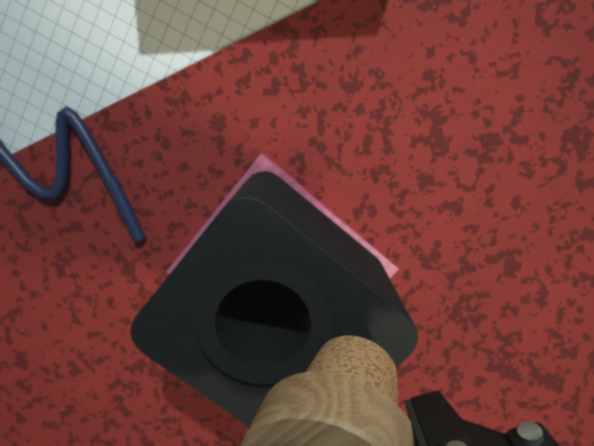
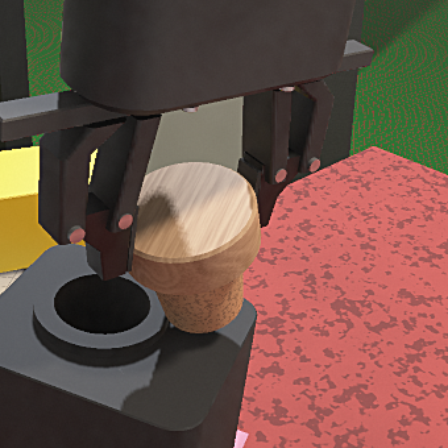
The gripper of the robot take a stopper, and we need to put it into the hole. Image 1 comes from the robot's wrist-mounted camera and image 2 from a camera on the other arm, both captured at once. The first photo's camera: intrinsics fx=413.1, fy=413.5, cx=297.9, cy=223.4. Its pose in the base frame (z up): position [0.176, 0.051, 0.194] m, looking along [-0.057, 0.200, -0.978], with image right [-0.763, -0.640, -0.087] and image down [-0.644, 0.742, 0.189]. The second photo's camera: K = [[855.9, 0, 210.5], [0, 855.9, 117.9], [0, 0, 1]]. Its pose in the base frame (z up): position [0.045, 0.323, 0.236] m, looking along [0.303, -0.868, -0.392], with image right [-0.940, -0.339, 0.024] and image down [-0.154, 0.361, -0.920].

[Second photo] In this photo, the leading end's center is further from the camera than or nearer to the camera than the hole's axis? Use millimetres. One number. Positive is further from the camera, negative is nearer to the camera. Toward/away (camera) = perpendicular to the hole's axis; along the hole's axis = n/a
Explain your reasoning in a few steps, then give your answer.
The second photo: leading end at (203, 300), hole at (102, 302)
The first photo: leading end at (355, 370), hole at (262, 324)
Let g be the gap along the axis, d the offset away from the second photo's camera, and s the offset to the right in the second photo
s ≈ 32.9 mm
In the second photo it looks 2.4 mm out along the axis: 0.79 g + 0.61 d - 0.04 s = 2.4
In the first photo it looks 9.0 mm out along the axis: 0.48 g - 0.86 d + 0.14 s = 9.0
Solving: g = 6.0 mm, d = -1.7 mm
Answer: -1.7
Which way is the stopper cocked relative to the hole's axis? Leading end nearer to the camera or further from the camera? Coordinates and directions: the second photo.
Further
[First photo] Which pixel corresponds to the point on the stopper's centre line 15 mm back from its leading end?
(346, 404)
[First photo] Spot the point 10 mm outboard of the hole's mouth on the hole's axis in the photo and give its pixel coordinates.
(259, 340)
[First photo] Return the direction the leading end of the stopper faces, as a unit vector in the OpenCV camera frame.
[0.31, -0.35, 0.89]
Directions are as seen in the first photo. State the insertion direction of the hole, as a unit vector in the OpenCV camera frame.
[0.01, -0.25, 0.97]
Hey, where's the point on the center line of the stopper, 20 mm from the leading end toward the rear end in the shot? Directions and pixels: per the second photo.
(194, 258)
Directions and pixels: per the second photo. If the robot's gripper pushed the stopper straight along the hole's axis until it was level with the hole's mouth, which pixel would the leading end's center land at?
(201, 315)
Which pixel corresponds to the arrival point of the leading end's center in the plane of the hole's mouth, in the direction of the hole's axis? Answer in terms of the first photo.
(353, 359)
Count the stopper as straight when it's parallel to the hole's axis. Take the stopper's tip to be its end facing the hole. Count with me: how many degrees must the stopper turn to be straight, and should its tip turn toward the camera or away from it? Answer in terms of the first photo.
6 degrees, away from the camera.
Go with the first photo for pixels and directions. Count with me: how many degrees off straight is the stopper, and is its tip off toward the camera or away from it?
6 degrees, toward the camera.
